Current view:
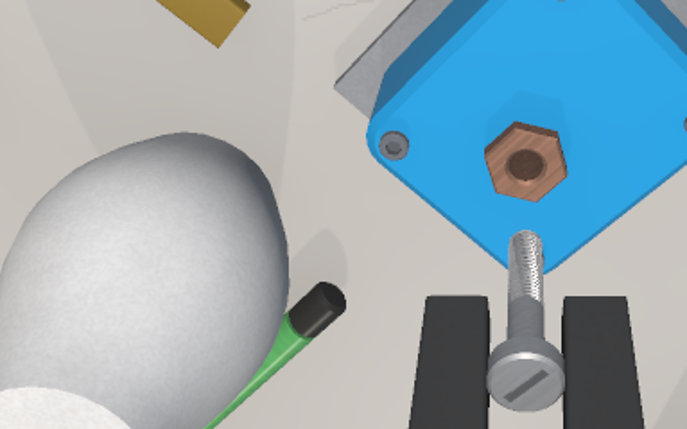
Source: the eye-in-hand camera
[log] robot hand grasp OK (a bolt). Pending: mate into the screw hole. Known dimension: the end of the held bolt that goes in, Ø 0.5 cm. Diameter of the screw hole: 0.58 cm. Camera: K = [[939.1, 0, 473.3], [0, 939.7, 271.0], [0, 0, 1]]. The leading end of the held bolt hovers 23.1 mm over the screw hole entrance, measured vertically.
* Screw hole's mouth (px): (525, 167)
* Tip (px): (525, 243)
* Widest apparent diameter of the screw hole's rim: 35 px
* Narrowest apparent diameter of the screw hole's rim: 30 px
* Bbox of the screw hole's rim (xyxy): [508, 152, 543, 182]
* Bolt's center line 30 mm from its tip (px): (525, 378)
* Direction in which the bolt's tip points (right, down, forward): [0.04, -0.57, 0.82]
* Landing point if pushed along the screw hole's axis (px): (525, 168)

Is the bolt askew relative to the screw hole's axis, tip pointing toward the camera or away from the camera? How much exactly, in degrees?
0°
